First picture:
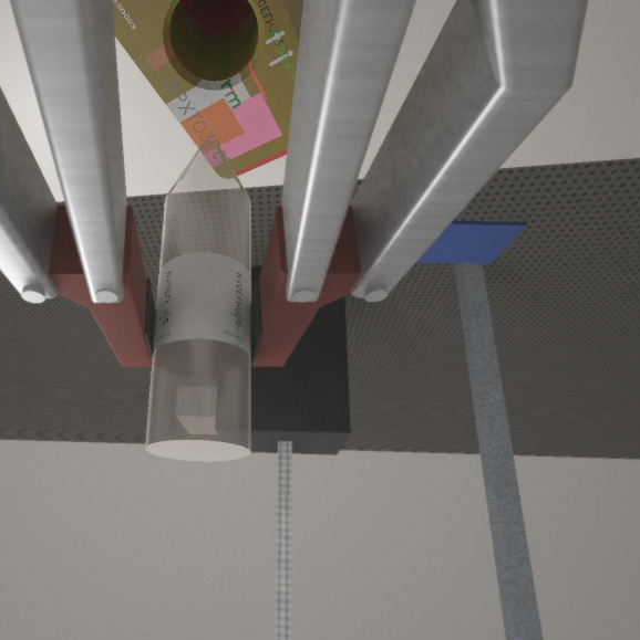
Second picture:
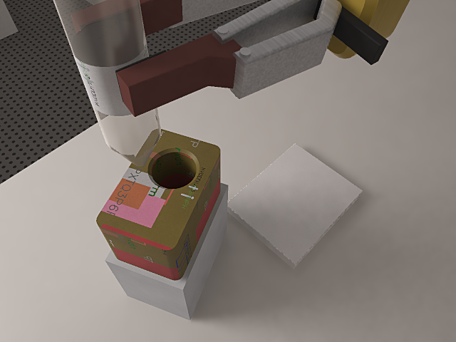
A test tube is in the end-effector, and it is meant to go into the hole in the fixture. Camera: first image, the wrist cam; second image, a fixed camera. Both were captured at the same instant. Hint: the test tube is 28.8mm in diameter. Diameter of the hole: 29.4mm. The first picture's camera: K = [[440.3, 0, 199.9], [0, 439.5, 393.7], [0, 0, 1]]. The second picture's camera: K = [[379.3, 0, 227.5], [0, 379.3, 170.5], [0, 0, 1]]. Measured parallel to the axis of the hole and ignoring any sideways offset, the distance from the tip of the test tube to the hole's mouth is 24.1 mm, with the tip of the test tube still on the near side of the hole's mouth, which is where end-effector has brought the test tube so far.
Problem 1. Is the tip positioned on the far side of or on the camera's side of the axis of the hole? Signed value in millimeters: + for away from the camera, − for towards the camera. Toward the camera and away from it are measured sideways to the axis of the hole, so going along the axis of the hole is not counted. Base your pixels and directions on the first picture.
20.1
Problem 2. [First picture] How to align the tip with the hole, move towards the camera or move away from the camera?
towards
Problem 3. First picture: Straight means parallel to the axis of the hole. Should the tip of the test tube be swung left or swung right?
It should be swung right.
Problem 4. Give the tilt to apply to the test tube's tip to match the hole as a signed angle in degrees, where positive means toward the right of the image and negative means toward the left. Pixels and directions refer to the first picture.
+2°
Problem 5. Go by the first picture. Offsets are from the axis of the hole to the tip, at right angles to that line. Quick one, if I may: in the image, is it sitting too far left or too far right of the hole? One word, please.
right
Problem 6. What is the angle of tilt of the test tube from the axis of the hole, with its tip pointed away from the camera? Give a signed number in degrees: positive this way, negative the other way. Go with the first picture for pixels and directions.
0
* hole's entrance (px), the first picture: (213, 40)
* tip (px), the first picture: (210, 149)
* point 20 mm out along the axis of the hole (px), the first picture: (209, 84)
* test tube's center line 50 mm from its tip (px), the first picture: (205, 269)
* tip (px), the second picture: (140, 161)
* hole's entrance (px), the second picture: (173, 168)
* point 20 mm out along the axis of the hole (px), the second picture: (170, 148)
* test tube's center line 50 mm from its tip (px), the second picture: (124, 99)
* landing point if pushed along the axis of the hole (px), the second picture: (146, 184)
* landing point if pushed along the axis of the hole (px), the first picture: (214, 99)
